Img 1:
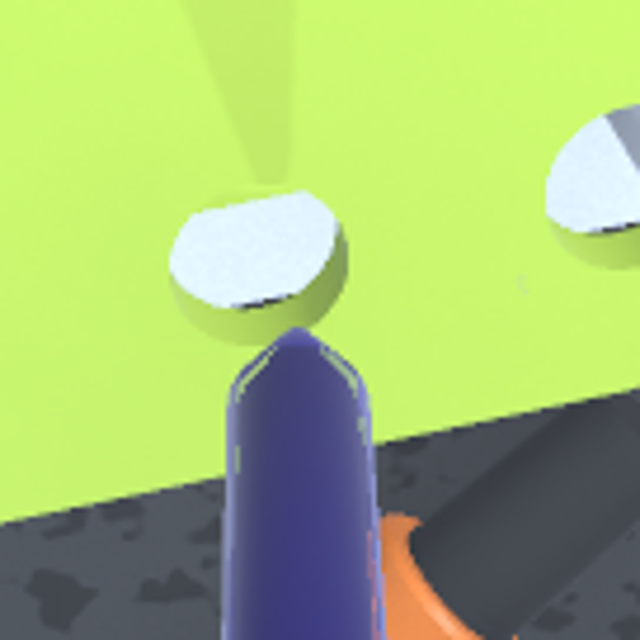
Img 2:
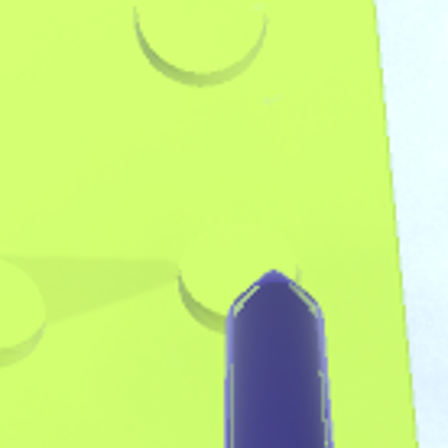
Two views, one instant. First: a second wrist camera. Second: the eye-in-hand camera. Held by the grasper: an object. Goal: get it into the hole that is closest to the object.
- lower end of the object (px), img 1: (296, 342)
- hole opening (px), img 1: (259, 267)
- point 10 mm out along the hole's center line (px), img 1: (278, 330)
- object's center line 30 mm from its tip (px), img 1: (302, 561)
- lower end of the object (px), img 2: (273, 280)
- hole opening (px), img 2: (239, 279)
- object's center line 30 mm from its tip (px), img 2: (278, 430)
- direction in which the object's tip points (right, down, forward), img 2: [0.00, -0.60, 0.80]
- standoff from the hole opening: 5.5 mm
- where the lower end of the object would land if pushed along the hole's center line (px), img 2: (272, 262)
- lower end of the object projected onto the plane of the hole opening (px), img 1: (286, 307)
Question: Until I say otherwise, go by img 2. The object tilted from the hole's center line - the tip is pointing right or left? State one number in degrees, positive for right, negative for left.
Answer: 1
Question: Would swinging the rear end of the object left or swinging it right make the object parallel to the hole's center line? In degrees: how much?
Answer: right, 1°
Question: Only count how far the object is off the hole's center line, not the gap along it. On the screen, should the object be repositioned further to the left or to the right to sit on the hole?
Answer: It should be repositioned further to the left.
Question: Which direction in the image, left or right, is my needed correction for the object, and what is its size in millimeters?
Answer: Left, 4.1 mm
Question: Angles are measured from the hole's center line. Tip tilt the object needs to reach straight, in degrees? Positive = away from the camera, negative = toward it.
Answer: +8°
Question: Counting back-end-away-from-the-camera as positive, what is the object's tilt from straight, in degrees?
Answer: 8 degrees
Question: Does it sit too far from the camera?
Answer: No.
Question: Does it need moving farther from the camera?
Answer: Yes.
